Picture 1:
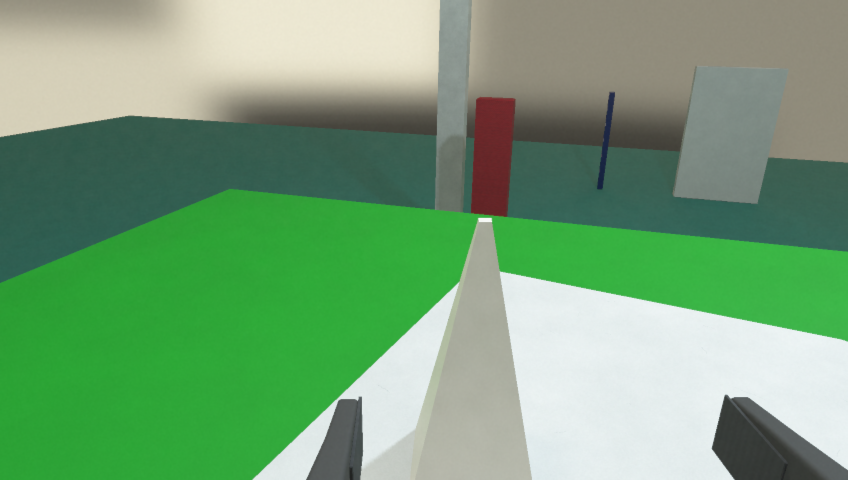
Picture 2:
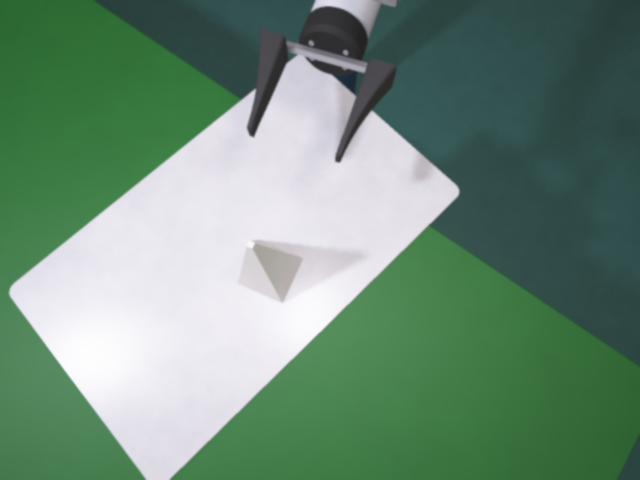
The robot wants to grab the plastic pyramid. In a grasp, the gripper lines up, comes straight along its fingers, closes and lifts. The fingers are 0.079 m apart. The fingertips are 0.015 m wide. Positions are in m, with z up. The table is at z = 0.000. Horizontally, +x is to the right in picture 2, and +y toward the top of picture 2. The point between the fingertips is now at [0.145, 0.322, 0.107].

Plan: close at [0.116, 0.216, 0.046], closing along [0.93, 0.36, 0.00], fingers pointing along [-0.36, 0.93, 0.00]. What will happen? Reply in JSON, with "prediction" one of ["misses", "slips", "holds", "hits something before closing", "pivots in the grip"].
{"prediction": "slips"}
